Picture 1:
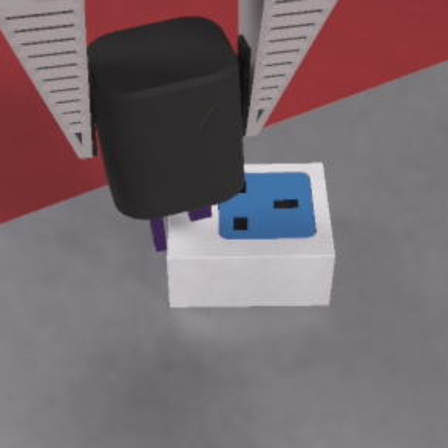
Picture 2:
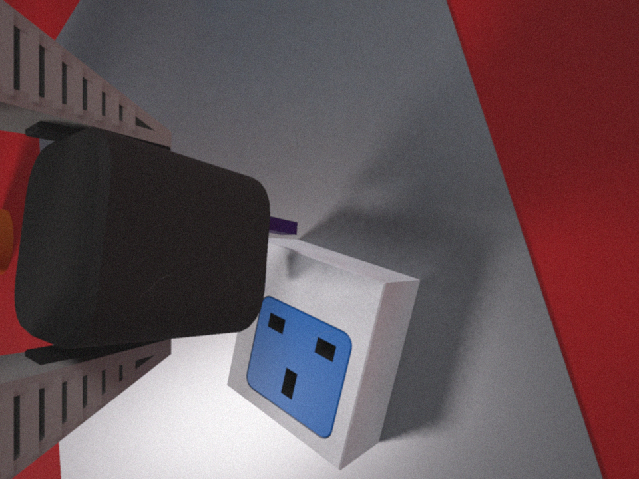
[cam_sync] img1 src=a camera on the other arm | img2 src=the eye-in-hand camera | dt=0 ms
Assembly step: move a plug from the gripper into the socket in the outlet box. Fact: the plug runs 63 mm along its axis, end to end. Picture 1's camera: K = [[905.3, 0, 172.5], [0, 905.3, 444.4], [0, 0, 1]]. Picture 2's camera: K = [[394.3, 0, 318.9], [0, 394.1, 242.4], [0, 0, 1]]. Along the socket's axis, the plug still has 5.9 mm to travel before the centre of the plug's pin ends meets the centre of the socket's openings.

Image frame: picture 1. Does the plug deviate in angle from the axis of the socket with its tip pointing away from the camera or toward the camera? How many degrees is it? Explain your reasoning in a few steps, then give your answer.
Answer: If it were straight, the plug would be seen about 52° from end-on
It's seen about 53° from end-on
Its back end leans 53 - 52 = 1° away from the camera, so its tip points toward the camera
=> 1° toward
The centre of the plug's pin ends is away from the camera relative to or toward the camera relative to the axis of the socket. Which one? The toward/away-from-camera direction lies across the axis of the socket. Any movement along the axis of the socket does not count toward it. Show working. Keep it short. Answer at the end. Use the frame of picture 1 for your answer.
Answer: Picture 1: tip at [179, 221], socket at [265, 204]
Picture 2: tip at [264, 257], socket at [293, 362]
Let g be the gap along the axis, d the offset away from picture 1's camera, and s the offset to the right in picture 1
s ≈ -31.1 mm
In picture 1 it looks -6.7 mm out along the axis: 0.8 g + 0.59 d + 0.03 s = -6.7
In picture 2 it looks 0.7 mm out along the axis: 0.69 g - 0.58 d + 0.44 s = 0.7
Solving: g = 5.9 mm, d = -17.8 mm
=> toward
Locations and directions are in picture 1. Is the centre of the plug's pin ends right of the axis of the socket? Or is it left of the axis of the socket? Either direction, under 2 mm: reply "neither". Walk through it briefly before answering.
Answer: Tip at [179, 221], socket at [265, 204]
Gap along the axis ≈ 5.9 mm
Pushed straight in, it lands at [180, 235]
Its miss has a component of 85.0 px left
Scale that way ≈ 2.74 px/mm
Offset = 85.0 / 2.74 = 31.0 mm
=> left
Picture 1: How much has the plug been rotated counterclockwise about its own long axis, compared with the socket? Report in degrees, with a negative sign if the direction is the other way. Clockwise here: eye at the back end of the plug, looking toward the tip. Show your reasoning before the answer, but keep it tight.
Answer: Across its tip, its midline runs from [148, 229] to [211, 214]
Matched to the socket, that would run from [147, 224] to [212, 219]
So it's rolled about 14° counterclockwise
=> +14
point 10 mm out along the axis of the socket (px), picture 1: [266, 181]
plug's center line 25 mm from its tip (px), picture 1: [172, 161]
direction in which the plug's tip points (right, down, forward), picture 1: [0.11, 0.62, 0.77]
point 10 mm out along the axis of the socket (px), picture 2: [272, 369]
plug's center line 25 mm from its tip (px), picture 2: [201, 251]
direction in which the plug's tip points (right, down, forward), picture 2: [0.60, 0.10, 0.79]
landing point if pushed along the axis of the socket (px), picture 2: [276, 257]
